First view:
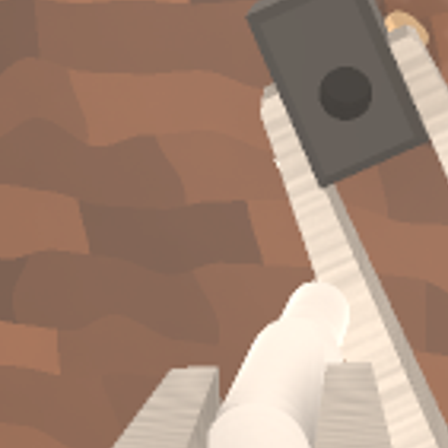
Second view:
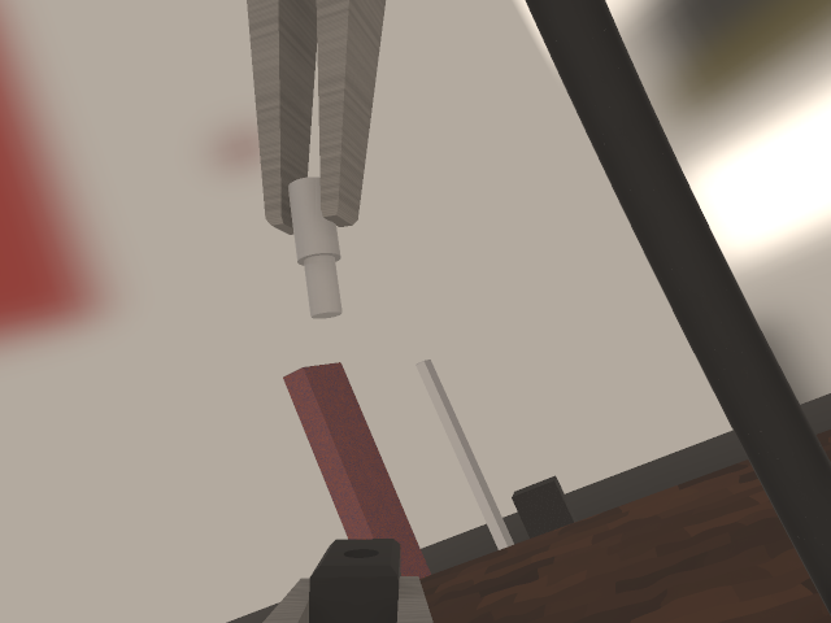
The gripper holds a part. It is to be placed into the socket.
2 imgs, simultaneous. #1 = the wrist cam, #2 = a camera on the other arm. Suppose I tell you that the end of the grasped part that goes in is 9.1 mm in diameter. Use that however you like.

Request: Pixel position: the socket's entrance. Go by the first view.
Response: [345, 93]
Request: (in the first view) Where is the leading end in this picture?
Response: [319, 311]
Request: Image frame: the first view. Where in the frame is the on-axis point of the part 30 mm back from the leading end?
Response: [275, 415]
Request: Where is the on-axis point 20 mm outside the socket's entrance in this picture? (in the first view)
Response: [342, 115]
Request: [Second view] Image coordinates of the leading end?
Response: [326, 315]
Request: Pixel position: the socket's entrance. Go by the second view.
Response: [361, 553]
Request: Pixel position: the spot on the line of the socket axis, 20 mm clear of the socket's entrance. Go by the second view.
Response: [361, 482]
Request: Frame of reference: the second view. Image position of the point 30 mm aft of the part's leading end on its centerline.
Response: [313, 216]
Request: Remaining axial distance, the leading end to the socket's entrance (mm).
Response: 68 mm
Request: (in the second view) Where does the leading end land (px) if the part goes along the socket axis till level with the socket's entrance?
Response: [322, 568]
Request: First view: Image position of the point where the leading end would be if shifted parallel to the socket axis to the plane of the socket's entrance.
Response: [335, 185]
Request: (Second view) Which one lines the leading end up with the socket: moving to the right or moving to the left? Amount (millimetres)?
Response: Right, 11 mm
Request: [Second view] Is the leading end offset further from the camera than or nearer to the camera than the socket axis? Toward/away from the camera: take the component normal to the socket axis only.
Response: Nearer
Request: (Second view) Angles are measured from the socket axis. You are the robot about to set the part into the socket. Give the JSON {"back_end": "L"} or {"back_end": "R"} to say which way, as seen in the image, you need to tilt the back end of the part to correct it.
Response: {"back_end": "R"}
